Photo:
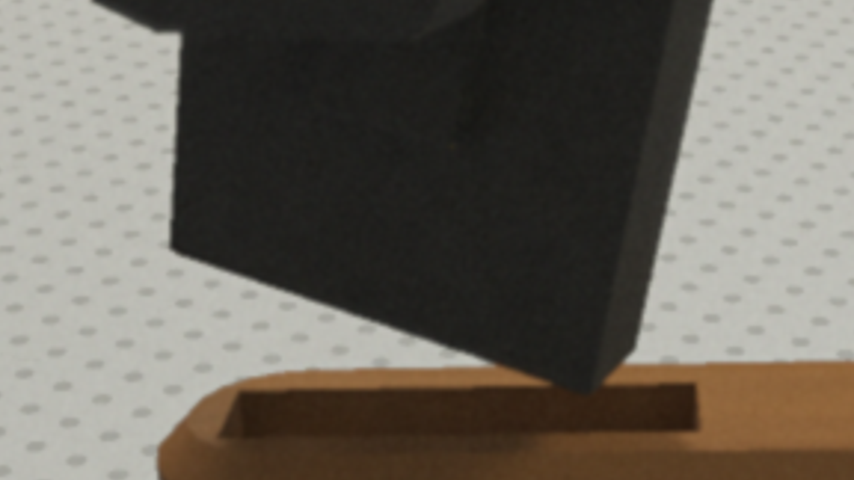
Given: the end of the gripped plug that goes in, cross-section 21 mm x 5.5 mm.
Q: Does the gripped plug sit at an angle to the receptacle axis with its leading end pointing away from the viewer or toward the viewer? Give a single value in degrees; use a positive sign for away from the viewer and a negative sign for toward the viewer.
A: 6

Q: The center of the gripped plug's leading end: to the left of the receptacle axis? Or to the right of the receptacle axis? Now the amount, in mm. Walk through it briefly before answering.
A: Leading end at (399, 305), receptacle at (460, 409)
Gap along the axis ≈ 4.2 mm
Pushed straight in, it lands at (404, 394)
Its miss has a component of 55.3 px to the left
Scale that way ≈ 21.81 px/mm
Offset = 55.3 / 21.81 = 2.5 mm
So: 2.5 mm left

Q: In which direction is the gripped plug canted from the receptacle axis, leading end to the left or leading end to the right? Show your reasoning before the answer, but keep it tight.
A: Leading end at (399, 305)
10 mm back along its center line: (429, 82)
If it were straight, that would be at (386, 73)
The difference has a component of 43.4 px to the right
At about 23.8 px/mm, that's 43.4 / 23.8 = 1.8 mm
Its back end leans asin(1.8 / 10) = 10° that way, so its leading end points to the left
So: left

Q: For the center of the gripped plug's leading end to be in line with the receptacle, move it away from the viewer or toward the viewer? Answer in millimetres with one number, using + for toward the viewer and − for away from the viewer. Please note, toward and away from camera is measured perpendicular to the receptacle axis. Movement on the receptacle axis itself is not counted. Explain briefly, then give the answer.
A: Leading end at (399, 305), receptacle at (460, 409)
Gap along the axis ≈ 4.2 mm
Pushed straight in, it lands at (404, 394)
Its miss has a component of 18.5 px away from the viewer
Scale that way ≈ 8.03 px/mm
Offset = 18.5 / 8.03 = 2.3 mm
So: 2.3

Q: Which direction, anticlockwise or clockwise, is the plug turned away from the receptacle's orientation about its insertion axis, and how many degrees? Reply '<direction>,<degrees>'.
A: clockwise,21

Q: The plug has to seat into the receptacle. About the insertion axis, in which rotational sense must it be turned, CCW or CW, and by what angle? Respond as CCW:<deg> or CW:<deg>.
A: CCW:21
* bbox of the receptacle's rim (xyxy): [216, 382, 701, 438]
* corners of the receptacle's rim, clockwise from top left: (238, 389), (696, 382), (701, 431), (216, 438)
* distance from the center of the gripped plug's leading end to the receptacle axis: 3.4 mm
